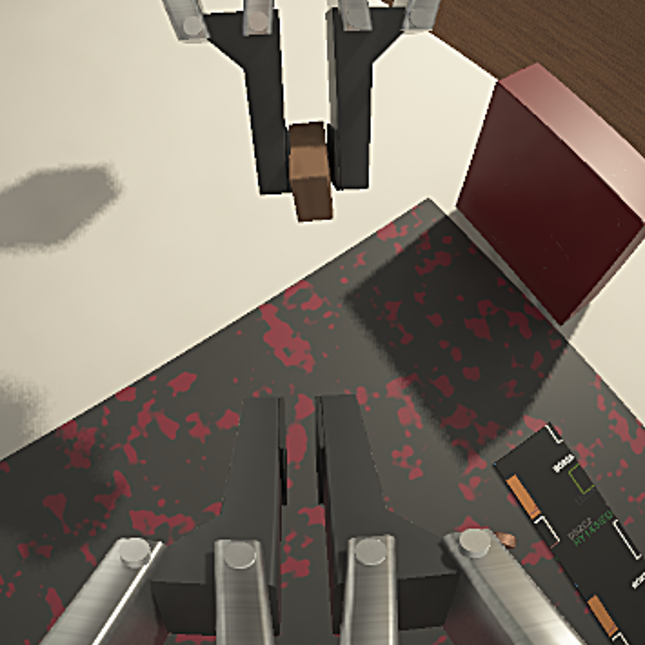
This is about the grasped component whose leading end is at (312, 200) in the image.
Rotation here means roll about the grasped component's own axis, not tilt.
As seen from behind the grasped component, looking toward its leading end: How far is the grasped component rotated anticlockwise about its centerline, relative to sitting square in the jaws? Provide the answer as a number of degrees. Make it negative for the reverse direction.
-7
